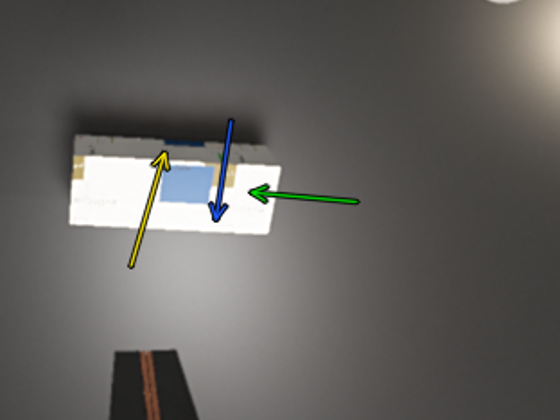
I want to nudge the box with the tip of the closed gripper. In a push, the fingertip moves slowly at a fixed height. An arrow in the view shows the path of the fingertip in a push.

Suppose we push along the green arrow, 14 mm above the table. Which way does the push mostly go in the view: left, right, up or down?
left

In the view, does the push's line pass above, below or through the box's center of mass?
Through it

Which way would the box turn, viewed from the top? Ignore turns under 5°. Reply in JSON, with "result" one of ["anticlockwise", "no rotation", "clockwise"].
{"result": "no rotation"}
